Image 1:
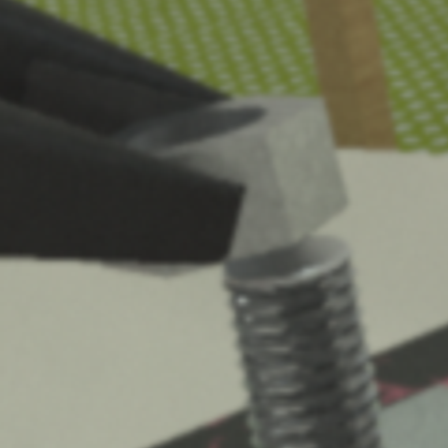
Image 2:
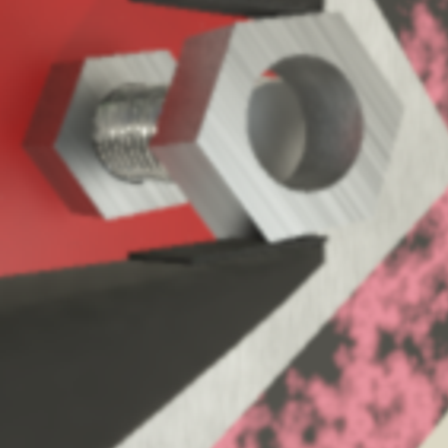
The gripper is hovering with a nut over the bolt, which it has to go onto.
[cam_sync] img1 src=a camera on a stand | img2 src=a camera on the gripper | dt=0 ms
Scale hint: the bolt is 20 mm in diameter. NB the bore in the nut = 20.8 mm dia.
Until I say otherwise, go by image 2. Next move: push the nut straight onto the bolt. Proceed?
No. Swing the nut's rear end 4 degrees down in the image and 4 degrees away from the camera, pivoting on its leading end. Shift the nut 0.7 mm down in the image and 8.1 mm away from the camera. Then slide it straight on.
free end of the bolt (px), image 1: [285, 255]
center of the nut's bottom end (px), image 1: [227, 237]
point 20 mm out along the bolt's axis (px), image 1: [262, 127]
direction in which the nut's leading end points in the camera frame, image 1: [0.19, 0.95, 0.25]
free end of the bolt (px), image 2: [277, 134]
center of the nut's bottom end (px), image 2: [250, 130]
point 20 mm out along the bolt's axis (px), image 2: [352, 135]
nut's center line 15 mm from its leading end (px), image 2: [299, 124]
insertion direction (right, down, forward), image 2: [-0.57, 0.00, 0.82]
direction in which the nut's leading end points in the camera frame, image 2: [-0.50, 0.06, 0.86]
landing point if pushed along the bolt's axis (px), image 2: [237, 130]
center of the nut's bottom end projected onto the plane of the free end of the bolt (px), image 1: [231, 261]
